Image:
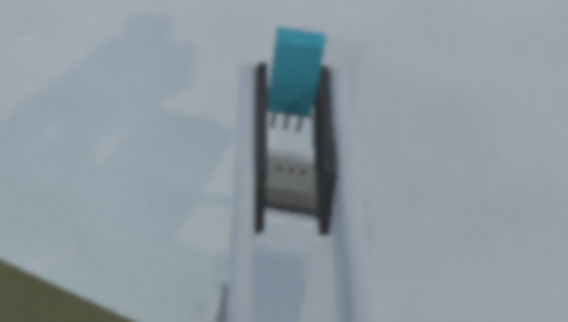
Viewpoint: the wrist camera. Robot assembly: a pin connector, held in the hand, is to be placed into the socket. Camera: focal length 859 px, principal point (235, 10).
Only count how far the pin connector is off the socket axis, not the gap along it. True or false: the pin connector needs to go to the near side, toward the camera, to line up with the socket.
False
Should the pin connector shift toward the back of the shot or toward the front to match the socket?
Toward the back
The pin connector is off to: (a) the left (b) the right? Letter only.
a
